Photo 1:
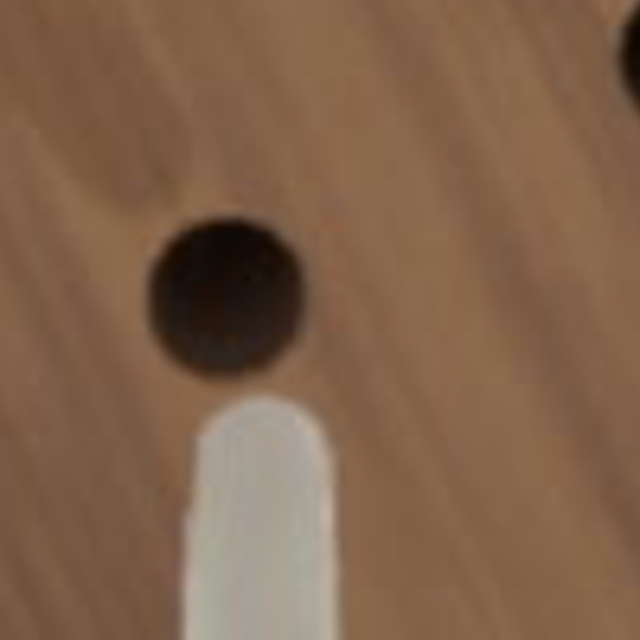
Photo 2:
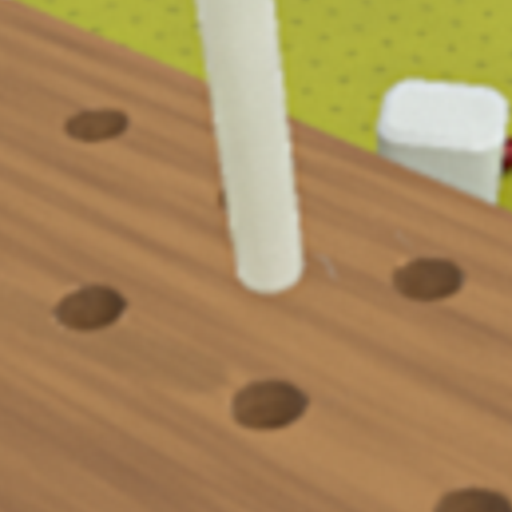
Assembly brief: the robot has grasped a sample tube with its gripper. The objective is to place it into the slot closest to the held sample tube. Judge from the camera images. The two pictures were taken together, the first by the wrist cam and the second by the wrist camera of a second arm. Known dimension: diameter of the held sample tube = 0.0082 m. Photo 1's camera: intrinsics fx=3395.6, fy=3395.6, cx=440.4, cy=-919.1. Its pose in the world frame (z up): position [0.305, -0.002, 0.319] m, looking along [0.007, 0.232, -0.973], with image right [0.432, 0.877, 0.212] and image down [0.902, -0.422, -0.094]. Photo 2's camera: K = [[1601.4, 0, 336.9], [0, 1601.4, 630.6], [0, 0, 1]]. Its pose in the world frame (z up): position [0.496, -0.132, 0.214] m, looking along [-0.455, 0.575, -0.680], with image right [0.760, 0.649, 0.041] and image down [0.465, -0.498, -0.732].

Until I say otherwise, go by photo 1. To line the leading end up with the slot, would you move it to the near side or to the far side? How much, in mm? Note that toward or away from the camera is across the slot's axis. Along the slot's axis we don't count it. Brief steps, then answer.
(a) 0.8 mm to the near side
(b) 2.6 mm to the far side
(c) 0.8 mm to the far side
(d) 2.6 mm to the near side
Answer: Photo 1: leading end at [261, 459], slot at [226, 299]
Photo 2: leading end at [271, 273], slot at [267, 402]
Let g be the gap along the axis, d the offset away from photo 1's camera, and s the offset to the right in photo 1
s ≈ 1.2 mm
In photo 1 it looks 9.3 mm out along the axis: 0.3 g + 0.95 d - 0.01 s = 9.3
In photo 2 it looks 16.1 mm out along the axis: 0.76 g - 0.59 d + 0.27 s = 16.1
Solving: g = 22.8 mm, d = 2.6 mm
Final answer: d

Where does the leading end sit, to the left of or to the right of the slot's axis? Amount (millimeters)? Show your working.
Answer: Leading end at [261, 459], slot at [226, 299]
Gap along the axis ≈ 22.7 mm
Pushed straight in, it lands at [247, 335]
Its miss has a component of 17.9 px right
Scale that way ≈ 14.99 px/mm
Offset = 17.9 / 14.99 = 1.2 mm
Final answer: Right, 1.2 mm
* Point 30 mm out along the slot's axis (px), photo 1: [241, 464]
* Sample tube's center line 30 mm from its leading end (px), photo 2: [242, 57]
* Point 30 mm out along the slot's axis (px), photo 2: [248, 216]
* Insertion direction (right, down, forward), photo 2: [0.05, 0.66, 0.75]
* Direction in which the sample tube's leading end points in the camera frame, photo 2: [0.07, 0.63, 0.77]
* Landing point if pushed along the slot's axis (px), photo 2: [283, 409]
